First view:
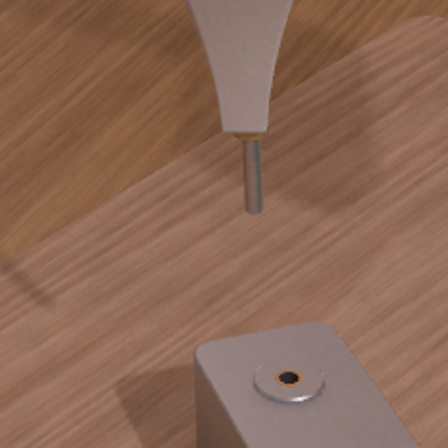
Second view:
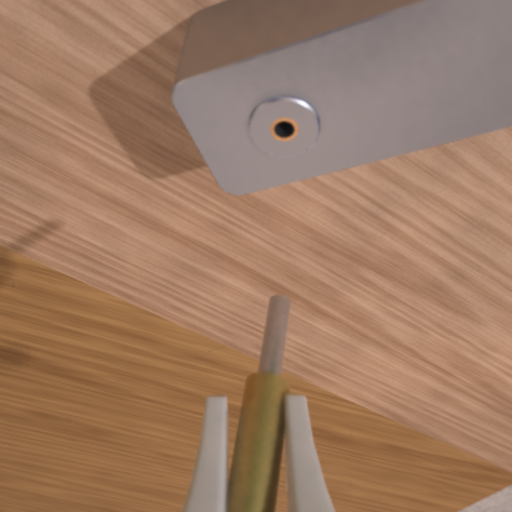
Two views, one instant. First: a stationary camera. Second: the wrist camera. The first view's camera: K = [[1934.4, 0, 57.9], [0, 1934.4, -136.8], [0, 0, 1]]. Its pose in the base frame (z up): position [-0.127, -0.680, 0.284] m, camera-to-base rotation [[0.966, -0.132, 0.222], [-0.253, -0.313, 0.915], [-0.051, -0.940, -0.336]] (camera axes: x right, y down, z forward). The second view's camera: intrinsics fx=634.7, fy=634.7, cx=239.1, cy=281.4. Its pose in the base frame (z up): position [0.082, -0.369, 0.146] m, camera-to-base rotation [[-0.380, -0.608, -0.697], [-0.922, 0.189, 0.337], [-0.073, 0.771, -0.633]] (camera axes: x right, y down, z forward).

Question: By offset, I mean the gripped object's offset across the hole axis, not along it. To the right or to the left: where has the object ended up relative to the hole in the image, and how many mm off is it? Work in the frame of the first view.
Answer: To the left, 6.8 mm

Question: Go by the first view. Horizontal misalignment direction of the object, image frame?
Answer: left

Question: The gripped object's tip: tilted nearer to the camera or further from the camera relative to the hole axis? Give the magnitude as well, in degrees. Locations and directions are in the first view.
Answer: 4.8 deg nearer

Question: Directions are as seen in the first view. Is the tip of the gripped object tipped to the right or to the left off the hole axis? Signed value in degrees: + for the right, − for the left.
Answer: 1.3
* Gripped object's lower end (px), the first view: (254, 212)
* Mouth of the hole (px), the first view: (288, 378)
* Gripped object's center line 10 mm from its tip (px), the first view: (252, 168)
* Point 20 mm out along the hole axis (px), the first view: (287, 299)
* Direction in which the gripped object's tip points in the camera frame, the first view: [0.07, 0.96, 0.25]
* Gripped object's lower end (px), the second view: (280, 298)
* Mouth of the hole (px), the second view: (284, 129)
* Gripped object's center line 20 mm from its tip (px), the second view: (266, 394)
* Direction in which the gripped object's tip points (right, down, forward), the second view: [0.16, -0.78, 0.61]
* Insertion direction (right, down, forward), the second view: [0.07, -0.77, 0.63]
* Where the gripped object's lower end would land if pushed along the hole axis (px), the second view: (286, 154)
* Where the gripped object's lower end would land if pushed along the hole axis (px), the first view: (257, 379)

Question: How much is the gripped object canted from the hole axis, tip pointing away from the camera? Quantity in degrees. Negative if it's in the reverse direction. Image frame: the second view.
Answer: -1.4
